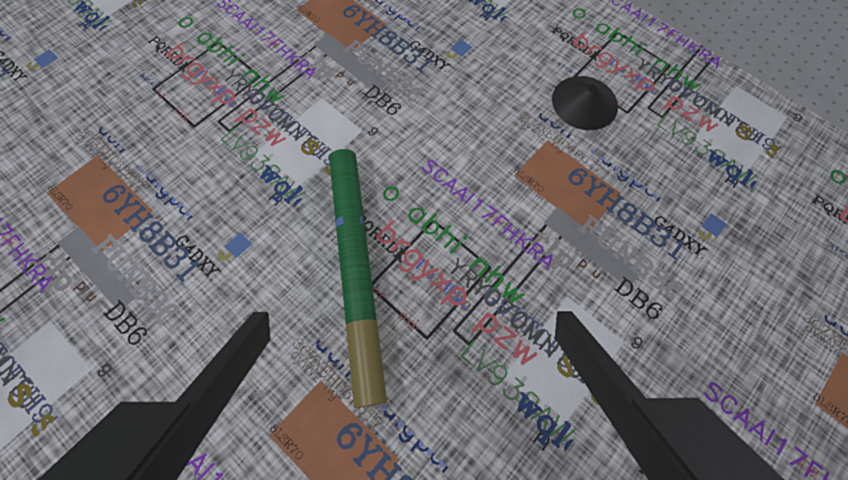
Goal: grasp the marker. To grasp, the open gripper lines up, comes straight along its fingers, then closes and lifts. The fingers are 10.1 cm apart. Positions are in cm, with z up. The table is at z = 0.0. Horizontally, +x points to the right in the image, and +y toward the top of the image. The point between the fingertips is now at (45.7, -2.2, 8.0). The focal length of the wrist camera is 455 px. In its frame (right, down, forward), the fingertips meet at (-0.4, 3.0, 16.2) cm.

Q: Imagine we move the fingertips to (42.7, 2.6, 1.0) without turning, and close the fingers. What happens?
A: It's held firmly, and lifts cleanly.

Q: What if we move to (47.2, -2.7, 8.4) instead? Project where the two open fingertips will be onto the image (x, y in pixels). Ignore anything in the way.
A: (309, 338) and (601, 337)

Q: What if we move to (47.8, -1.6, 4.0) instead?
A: (346, 326) and (573, 326)

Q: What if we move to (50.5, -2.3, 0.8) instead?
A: (406, 352) and (606, 351)

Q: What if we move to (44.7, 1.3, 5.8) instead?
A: (271, 251) and (508, 251)
